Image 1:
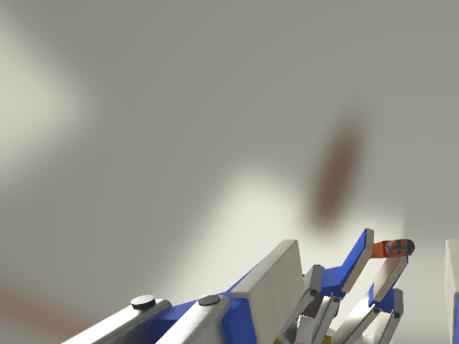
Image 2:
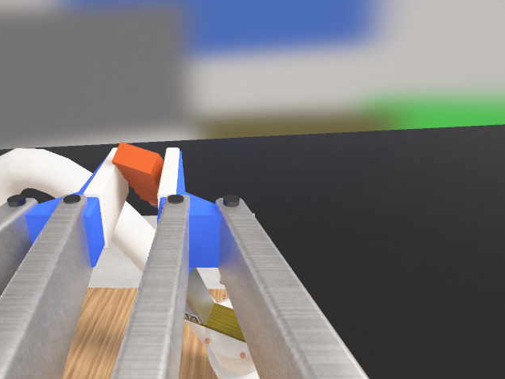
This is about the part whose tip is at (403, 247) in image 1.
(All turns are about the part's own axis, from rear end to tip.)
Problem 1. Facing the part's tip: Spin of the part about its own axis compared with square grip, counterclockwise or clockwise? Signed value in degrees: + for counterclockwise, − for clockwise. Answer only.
20
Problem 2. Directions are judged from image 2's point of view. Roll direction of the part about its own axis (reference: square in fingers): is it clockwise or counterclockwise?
Clockwise
